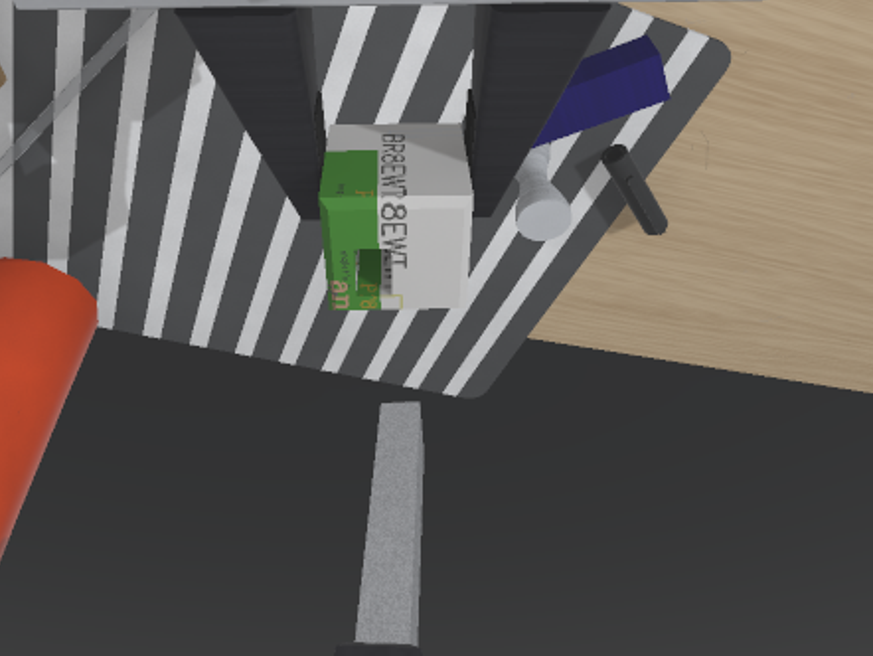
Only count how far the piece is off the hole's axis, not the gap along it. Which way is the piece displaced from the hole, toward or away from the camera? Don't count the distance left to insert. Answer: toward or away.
away
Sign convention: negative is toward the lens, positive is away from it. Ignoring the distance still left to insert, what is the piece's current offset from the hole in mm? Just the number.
3
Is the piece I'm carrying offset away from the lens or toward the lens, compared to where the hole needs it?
It's offset away from the lens.
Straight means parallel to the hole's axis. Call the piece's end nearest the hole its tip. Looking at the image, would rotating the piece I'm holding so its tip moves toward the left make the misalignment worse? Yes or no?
No
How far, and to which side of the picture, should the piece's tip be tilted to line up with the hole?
4° to the left
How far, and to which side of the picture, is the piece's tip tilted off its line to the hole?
4° to the right
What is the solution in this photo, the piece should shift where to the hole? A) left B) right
A
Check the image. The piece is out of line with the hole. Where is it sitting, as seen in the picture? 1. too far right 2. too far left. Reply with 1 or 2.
1
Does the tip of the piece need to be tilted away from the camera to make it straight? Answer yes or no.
no
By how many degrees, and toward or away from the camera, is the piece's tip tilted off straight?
6 degrees, away from the camera.
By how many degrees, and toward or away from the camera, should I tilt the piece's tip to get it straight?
6 degrees, toward the camera.
